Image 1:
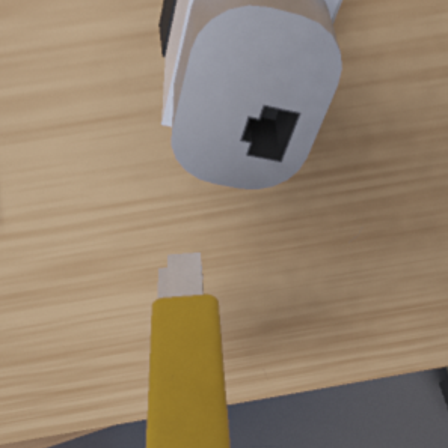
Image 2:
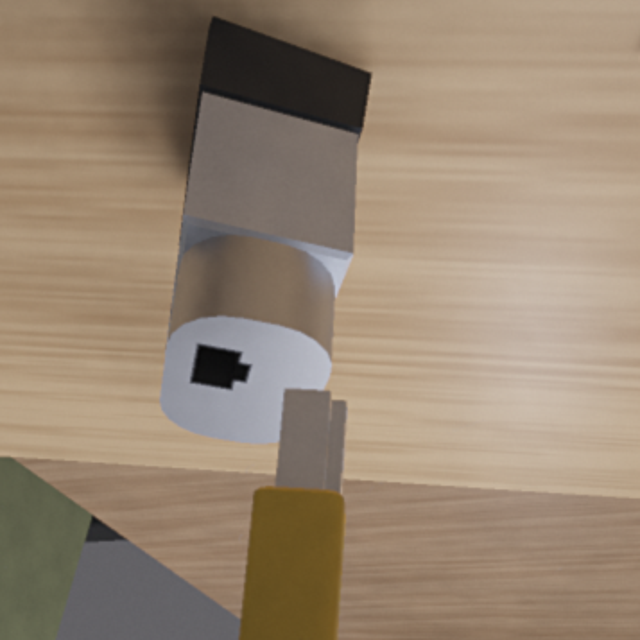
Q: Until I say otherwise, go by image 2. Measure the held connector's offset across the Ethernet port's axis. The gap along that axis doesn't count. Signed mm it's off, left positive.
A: -15.7 mm
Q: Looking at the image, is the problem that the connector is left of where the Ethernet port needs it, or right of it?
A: It's right of it.
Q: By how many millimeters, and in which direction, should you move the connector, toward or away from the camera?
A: 23.0 mm away from the camera
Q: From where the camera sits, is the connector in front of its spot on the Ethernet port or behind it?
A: in front
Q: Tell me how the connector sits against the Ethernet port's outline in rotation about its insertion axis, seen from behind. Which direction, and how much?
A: Counterclockwise, 16 degrees
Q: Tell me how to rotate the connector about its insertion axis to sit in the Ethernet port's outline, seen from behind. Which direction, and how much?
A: Clockwise, 16 degrees
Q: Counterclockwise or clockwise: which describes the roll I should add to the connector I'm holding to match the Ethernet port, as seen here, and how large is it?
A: Clockwise, 16°.
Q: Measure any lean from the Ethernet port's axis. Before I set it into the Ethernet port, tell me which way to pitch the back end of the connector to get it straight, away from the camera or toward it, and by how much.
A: Toward the camera by 10°
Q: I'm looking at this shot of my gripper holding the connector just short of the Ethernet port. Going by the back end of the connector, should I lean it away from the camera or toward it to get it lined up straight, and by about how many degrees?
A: Toward the camera, 10°
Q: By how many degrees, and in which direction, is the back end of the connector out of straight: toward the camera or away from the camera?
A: 10°, away from the camera
